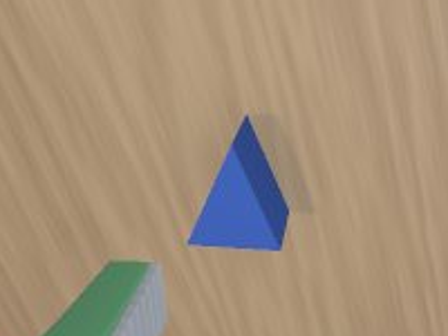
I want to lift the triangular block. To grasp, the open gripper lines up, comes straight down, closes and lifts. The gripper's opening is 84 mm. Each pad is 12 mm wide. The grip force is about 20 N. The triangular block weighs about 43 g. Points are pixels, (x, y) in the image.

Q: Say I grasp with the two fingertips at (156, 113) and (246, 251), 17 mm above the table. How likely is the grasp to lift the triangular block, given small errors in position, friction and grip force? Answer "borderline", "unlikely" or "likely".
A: borderline
